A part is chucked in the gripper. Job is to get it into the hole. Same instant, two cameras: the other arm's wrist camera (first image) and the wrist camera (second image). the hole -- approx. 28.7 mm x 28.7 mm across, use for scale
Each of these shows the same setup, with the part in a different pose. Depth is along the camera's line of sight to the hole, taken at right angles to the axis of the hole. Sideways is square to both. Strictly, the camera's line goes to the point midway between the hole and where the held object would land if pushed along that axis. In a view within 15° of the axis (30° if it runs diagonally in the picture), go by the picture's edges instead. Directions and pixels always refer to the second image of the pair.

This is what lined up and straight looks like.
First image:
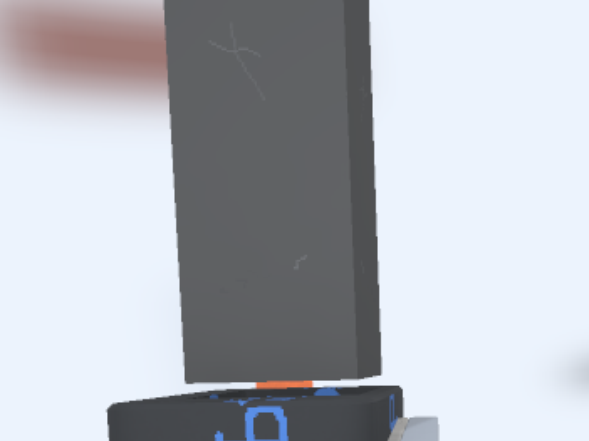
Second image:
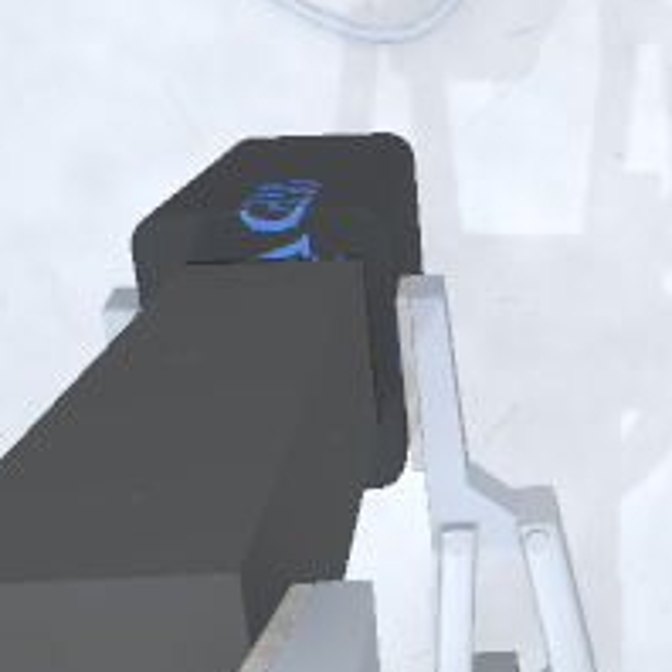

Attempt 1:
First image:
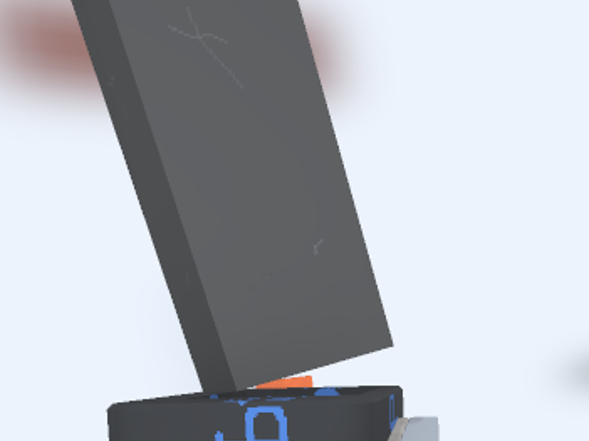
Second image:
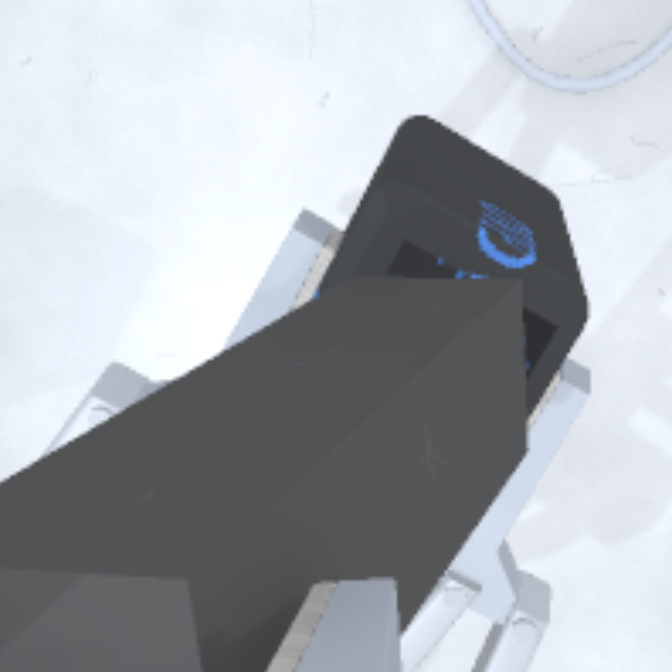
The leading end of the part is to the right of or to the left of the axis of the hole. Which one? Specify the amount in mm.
right, 0.1 mm
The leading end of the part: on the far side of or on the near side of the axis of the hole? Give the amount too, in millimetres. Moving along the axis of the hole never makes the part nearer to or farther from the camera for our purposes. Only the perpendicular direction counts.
0.0 mm
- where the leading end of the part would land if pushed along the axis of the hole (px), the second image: (441, 357)
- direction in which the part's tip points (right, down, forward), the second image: [0.19, -0.41, 0.89]
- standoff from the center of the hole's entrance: 4.3 mm
